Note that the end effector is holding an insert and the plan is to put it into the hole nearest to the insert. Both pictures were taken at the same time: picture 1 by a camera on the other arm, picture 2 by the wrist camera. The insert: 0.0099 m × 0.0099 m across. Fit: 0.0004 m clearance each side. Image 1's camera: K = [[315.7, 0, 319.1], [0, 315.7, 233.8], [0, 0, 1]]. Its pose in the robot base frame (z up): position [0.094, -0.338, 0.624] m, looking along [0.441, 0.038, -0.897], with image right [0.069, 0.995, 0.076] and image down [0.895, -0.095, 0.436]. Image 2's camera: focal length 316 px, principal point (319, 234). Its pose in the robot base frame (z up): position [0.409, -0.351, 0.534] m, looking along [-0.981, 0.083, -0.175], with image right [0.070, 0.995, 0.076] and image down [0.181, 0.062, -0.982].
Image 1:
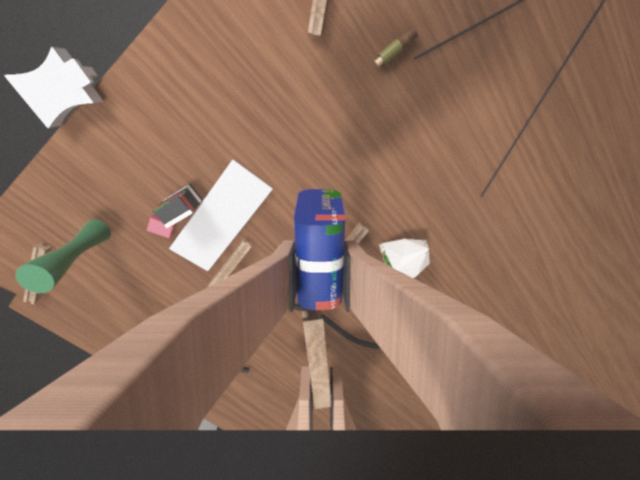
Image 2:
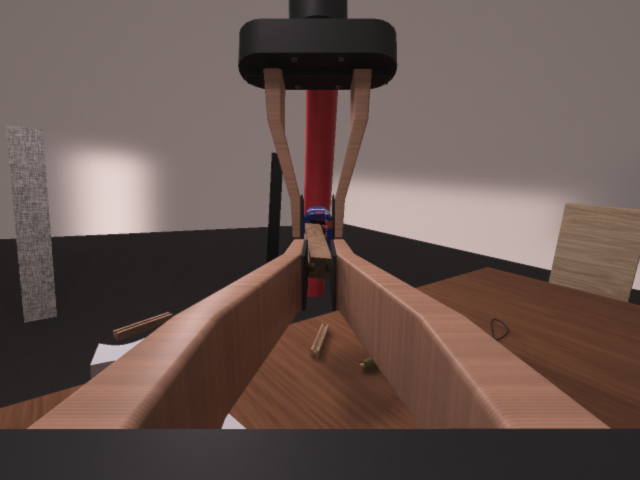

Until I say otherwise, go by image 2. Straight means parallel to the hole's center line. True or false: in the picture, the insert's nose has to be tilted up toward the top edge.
False
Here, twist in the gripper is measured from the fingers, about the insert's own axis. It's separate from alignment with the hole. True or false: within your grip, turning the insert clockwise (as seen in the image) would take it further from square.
True
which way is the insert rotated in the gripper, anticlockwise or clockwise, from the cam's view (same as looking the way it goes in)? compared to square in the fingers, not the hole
clockwise
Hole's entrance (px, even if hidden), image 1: (319, 296)
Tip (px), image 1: (312, 313)
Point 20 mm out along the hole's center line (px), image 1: (319, 327)
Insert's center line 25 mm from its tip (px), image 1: (316, 347)
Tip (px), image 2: (311, 230)
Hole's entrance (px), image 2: (317, 227)
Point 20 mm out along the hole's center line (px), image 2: (317, 233)
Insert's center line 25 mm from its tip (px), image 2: (314, 240)
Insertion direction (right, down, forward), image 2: [0.00, -0.19, 0.98]
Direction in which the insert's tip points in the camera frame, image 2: [-0.08, -0.24, 0.97]
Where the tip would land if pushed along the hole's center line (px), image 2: (312, 228)
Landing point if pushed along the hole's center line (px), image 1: (311, 295)
